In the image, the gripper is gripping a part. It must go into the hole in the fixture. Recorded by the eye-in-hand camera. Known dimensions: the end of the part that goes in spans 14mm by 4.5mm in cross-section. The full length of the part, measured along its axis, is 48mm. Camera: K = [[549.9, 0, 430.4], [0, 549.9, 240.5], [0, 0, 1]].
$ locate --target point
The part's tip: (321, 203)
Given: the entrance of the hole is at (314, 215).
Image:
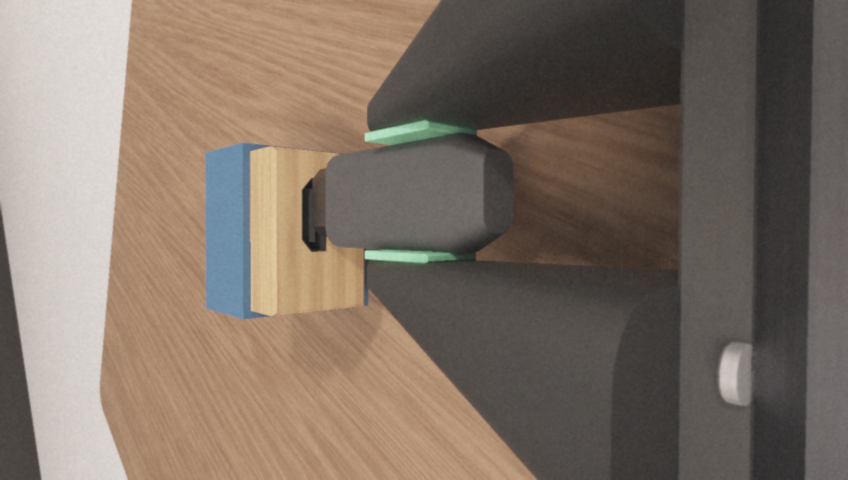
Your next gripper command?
Move the part 2 mm toward the bottom of the picture and 1 mm nearer to the camera. Then push it straight in.
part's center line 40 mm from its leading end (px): (457, 194)
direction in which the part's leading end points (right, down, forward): [-0.67, -0.02, 0.74]
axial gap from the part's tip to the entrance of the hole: 1 mm
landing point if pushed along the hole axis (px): (318, 203)
